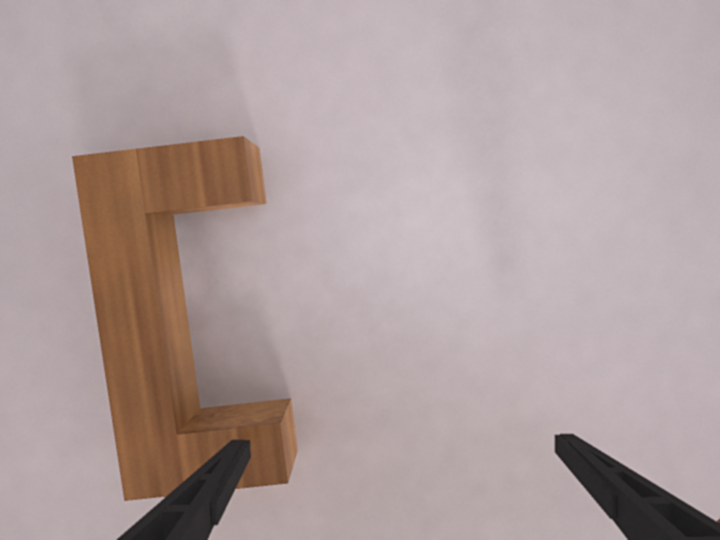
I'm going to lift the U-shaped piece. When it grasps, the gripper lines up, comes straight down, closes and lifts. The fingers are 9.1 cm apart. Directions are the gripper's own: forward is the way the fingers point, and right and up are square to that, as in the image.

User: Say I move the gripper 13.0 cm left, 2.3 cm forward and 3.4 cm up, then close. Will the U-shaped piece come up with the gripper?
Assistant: No.
